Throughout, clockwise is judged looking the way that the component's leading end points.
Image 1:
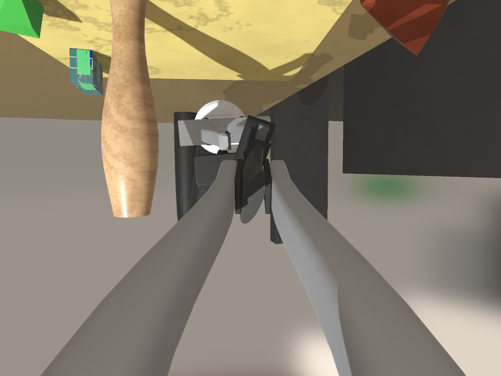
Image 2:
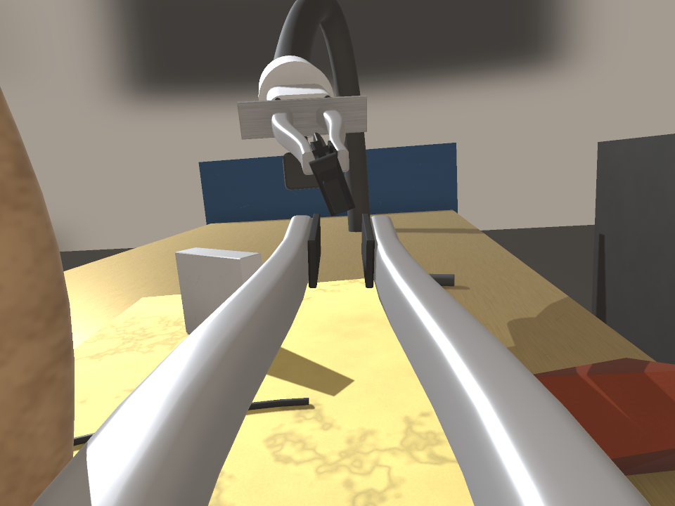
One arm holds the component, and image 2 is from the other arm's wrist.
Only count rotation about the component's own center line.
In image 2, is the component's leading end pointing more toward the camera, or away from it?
Toward

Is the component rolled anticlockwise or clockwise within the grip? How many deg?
Clockwise, 18°
